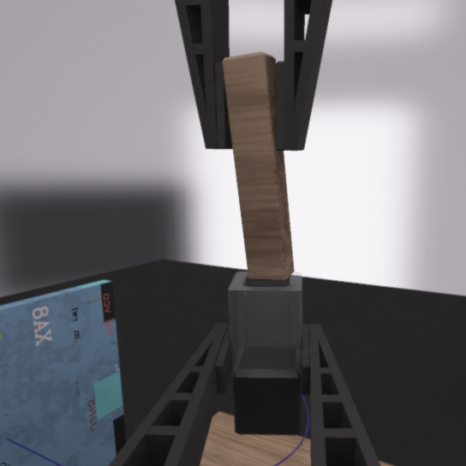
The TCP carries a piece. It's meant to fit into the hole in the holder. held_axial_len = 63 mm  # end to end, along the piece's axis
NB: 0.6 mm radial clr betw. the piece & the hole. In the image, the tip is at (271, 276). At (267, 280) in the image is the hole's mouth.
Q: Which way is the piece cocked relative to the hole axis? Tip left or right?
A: Right

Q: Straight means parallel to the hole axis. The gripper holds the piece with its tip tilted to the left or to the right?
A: The tip is tilted to the right.

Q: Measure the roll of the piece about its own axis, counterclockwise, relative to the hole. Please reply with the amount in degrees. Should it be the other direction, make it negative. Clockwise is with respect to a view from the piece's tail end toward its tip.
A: -17.5

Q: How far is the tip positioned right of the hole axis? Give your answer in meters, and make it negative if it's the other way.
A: +0.0015

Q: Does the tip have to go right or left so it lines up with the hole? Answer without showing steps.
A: Left

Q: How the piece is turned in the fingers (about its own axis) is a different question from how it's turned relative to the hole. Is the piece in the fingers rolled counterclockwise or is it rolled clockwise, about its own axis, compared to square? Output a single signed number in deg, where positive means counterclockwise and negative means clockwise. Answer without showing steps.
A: -6.1

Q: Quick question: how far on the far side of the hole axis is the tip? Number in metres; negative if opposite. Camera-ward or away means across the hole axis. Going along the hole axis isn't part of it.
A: +0.0014
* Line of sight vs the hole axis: 71.4°
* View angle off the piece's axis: 72.0°

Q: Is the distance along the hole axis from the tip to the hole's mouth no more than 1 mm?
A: Yes
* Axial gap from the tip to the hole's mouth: 0.0007 m
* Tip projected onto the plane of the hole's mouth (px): (271, 279)
